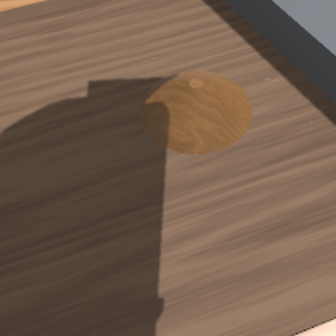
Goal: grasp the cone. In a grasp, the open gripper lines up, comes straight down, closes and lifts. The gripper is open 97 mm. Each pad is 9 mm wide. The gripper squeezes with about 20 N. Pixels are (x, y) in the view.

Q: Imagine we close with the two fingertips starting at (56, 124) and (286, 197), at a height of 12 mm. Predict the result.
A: The fingers miss it, and close on air.
